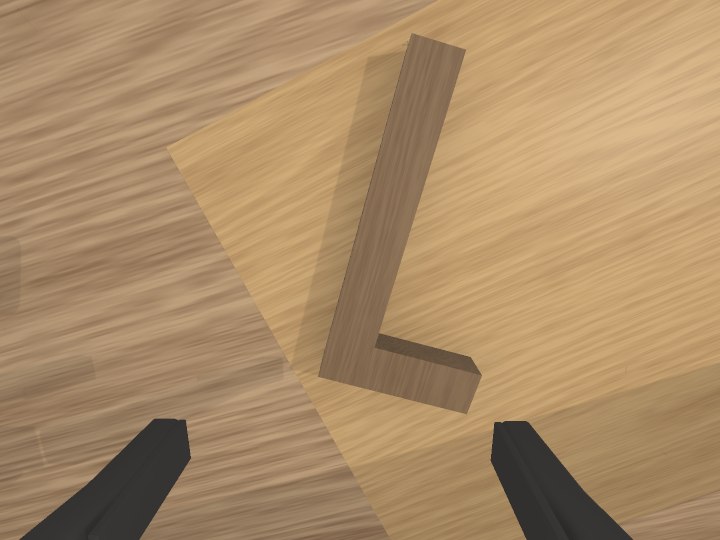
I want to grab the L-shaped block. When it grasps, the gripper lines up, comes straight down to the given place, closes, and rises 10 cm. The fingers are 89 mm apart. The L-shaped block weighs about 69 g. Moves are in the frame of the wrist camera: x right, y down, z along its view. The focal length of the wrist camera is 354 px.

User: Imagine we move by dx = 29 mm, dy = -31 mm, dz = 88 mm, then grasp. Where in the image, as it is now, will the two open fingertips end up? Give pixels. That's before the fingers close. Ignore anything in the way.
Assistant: (320, 304) and (485, 304)

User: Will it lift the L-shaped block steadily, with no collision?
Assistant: Yes.

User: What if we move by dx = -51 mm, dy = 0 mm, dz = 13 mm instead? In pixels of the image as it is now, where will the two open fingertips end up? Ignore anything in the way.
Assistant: (54, 420) and (322, 421)

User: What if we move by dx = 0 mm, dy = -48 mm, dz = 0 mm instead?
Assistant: (189, 276) and (491, 276)

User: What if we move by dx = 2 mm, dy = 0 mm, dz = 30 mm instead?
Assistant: (233, 401) and (468, 403)

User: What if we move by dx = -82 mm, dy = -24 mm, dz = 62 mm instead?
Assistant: (77, 323) and (266, 324)

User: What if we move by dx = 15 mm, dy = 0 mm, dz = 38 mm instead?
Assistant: (271, 393) and (493, 394)

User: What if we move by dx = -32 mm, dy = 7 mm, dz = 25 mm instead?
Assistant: (134, 425) and (377, 427)

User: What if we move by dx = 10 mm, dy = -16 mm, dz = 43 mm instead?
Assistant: (263, 350) and (478, 351)

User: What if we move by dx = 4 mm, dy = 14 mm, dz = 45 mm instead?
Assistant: (250, 420) and (461, 421)
